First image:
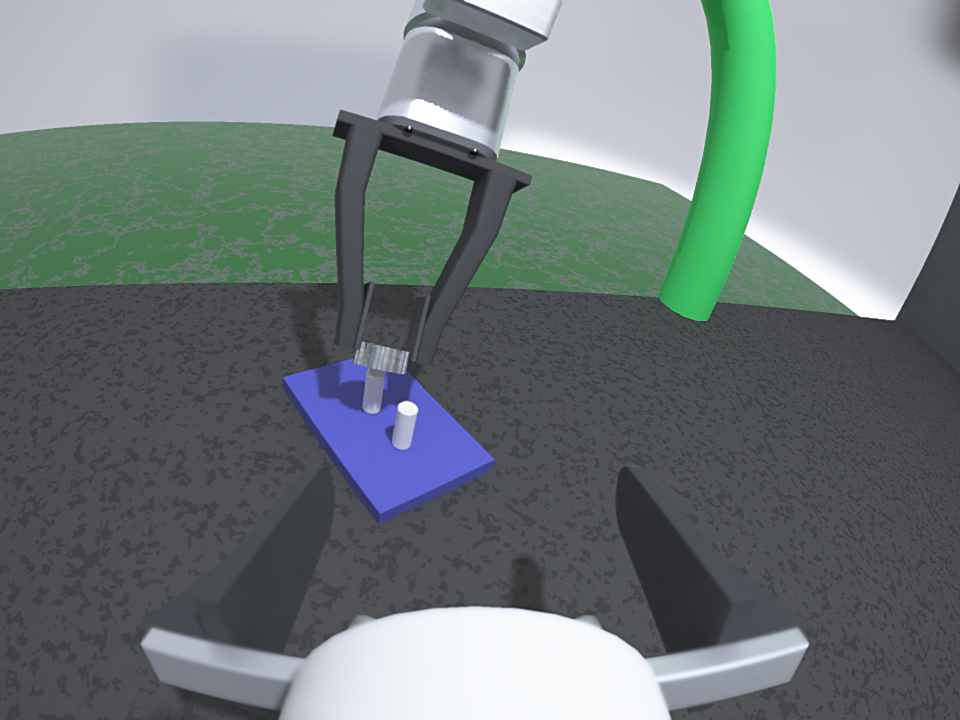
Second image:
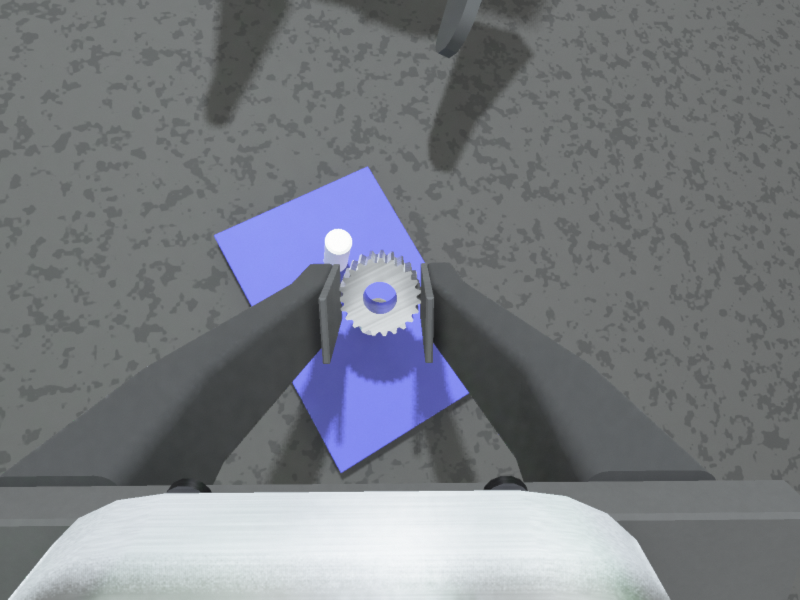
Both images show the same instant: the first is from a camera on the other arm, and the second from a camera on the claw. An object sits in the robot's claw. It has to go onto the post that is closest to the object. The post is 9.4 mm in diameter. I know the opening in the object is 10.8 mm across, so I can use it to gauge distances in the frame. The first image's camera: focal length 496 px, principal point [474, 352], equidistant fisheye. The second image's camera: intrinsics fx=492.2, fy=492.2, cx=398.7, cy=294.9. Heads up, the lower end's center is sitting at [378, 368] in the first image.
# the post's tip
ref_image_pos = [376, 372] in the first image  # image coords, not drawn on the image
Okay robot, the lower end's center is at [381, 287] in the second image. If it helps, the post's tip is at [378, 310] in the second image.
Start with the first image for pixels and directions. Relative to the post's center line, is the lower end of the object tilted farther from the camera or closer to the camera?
closer
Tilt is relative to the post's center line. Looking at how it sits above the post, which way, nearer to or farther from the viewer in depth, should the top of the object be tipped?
Toward the viewer
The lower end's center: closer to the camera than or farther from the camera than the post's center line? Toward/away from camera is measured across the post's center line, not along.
closer
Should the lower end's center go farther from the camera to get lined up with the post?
yes
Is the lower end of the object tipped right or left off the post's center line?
left
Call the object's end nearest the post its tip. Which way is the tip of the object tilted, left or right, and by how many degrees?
Left, 5 degrees
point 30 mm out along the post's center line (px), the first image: [383, 320]
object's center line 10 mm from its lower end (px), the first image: [383, 347]
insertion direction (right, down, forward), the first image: [-0.23, 0.81, 0.54]
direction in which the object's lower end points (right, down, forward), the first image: [-0.22, 0.97, -0.02]
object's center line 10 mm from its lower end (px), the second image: [380, 297]
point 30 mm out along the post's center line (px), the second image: [392, 289]
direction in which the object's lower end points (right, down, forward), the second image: [0.00, -0.34, 0.94]
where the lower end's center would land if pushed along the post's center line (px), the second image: [378, 292]
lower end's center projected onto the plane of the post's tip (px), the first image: [376, 380]
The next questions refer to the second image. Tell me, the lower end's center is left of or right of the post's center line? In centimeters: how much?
left, 0.02 cm
